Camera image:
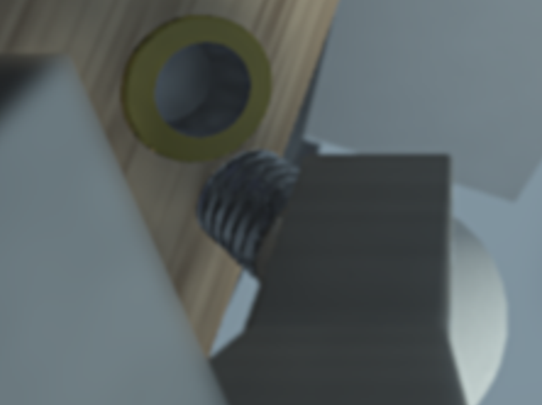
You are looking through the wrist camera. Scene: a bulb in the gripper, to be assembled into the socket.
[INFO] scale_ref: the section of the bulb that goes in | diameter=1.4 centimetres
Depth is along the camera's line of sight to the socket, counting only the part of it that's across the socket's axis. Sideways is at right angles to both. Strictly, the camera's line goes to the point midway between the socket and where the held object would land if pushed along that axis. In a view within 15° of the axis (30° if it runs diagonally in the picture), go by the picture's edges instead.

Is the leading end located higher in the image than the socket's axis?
no

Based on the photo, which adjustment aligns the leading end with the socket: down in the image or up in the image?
up

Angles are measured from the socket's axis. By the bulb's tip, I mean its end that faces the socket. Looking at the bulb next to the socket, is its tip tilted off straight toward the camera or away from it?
Its tip is tilted off toward the camera.

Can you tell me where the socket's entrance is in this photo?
x=205, y=89

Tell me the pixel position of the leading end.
x=240, y=191

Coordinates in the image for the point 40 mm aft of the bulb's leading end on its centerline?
x=462, y=371

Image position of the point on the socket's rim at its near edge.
x=161, y=68

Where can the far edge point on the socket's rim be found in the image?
x=245, y=108

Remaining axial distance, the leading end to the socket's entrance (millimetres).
13 mm

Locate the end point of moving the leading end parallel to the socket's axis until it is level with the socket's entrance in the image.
x=198, y=169

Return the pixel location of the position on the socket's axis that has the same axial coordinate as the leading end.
x=248, y=103

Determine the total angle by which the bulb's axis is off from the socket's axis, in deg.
17 deg
